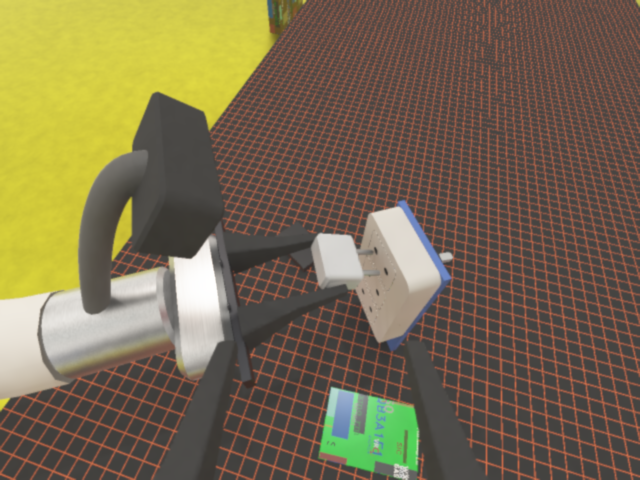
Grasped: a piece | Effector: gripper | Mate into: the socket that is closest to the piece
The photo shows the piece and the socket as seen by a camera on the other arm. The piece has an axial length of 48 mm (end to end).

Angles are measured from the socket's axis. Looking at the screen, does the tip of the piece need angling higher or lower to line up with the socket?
Higher

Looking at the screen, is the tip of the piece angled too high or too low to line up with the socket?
Too low

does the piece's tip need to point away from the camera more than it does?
no

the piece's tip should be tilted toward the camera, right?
yes

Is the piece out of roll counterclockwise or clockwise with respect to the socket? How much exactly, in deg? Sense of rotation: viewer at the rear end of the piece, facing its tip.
counterclockwise, 2 degrees

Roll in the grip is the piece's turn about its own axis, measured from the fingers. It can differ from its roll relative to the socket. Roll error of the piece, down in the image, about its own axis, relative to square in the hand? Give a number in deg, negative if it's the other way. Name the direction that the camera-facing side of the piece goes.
1

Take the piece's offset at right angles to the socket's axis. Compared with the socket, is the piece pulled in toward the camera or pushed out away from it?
Pushed out

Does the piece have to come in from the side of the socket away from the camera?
Yes
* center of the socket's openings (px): (380, 260)
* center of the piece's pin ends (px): (375, 262)
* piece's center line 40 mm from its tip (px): (328, 261)
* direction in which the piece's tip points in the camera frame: [0.93, 0.05, 0.36]
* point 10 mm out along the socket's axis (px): (368, 264)
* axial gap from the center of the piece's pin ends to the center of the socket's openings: 2.5 mm
